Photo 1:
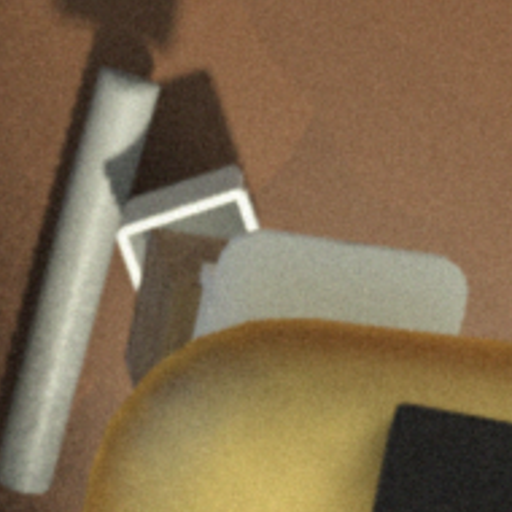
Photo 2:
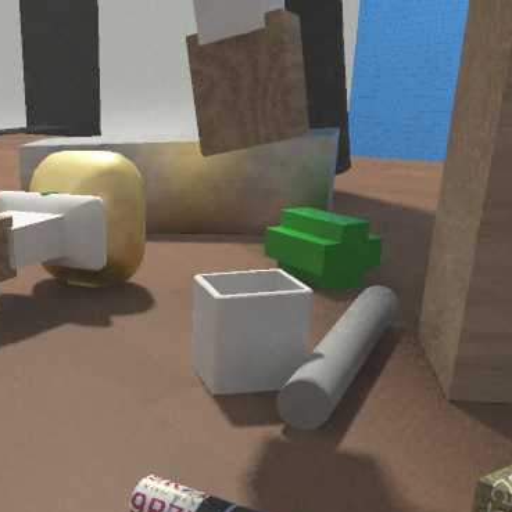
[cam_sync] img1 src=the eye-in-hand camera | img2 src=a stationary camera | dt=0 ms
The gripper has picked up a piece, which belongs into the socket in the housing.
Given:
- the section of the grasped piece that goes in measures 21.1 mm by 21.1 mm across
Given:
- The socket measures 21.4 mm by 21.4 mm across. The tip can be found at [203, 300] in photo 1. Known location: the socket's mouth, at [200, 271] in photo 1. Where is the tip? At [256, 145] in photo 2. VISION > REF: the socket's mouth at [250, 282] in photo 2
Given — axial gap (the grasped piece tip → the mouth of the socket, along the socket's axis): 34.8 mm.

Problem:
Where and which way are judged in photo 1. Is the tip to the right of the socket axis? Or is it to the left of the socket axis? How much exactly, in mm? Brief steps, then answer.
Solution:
Tip at [203, 300], socket at [200, 271]
Gap along the axis ≈ 34.8 mm
Pushed straight in, it lands at [202, 247]
Its miss has a component of 2.5 px to the right
Scale that way ≈ 5.47 px/mm
Offset = 2.5 / 5.47 = 0.5 mm
=> Right, 0.5 mm
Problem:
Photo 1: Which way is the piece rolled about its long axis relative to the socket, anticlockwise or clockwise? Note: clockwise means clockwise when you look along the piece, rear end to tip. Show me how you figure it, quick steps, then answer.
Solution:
Across its tip, its midline runs from [139, 291] to [265, 309]
Matched to the socket, that would run from [141, 324] to [264, 277]
So it's rolled about 30° clockwise
=> Clockwise
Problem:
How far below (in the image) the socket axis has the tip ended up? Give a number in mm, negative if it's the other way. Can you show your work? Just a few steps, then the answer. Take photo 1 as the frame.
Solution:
Tip at [203, 300], socket at [200, 271]
Gap along the axis ≈ 34.8 mm
Pushed straight in, it lands at [202, 247]
Its miss has a component of 23.1 px toward the top of the picture
Scale that way ≈ 5.31 px/mm
Offset = 23.1 / 5.31 = 4.4 mm
=> -4.4
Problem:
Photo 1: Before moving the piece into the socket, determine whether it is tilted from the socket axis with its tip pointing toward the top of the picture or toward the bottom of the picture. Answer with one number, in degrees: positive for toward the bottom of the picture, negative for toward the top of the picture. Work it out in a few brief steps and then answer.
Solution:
Tip at [203, 300]
50 mm back along its center line: [282, 453]
If it were straight, that would be at [205, 426]
The difference has a component of 32.4 px toward the bottom of the picture
At about 8.22 px/mm, that's 32.4 / 8.22 = 3.9 mm
Its rear end leans asin(3.9 / 50) = 4° that way, so its tip points toward the top of the picture
=> -4
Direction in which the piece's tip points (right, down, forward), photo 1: [-0.26, -0.23, 0.94]
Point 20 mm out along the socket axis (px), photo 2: [255, 205]
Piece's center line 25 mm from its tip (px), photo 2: [244, 33]
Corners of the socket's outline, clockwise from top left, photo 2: [200, 275], [276, 270], [305, 289], [221, 295]
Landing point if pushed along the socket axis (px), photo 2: [248, 286]
